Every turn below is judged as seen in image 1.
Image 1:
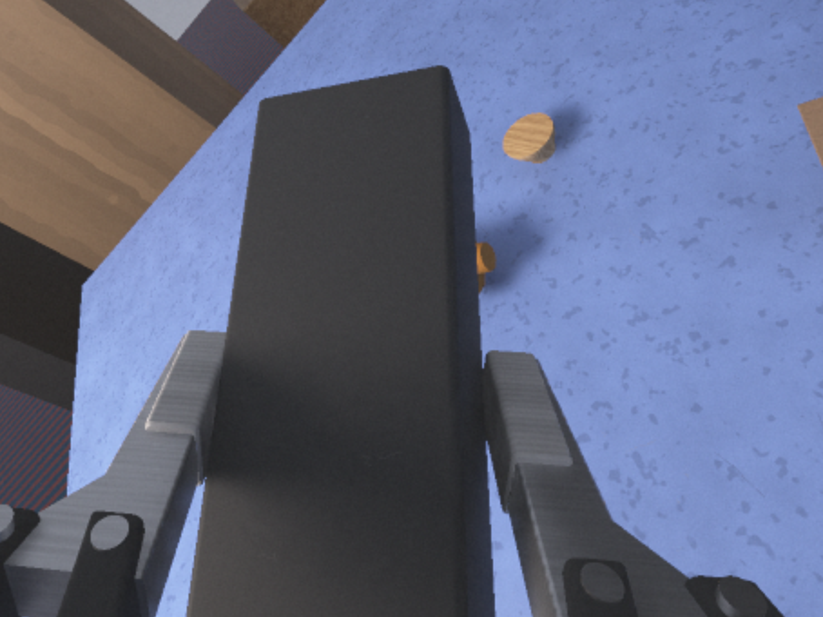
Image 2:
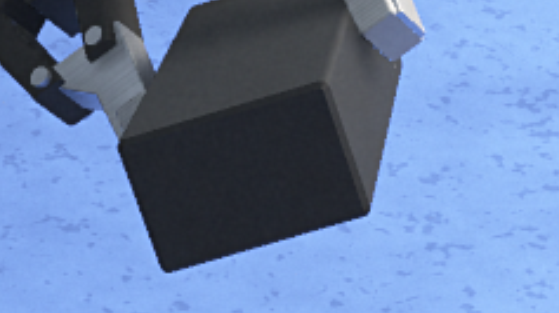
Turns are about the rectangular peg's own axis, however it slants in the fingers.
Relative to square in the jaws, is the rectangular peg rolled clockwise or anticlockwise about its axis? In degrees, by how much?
19.3 degrees anticlockwise

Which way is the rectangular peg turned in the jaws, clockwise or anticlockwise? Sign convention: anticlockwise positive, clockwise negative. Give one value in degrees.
+19.3

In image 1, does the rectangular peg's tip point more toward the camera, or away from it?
Away
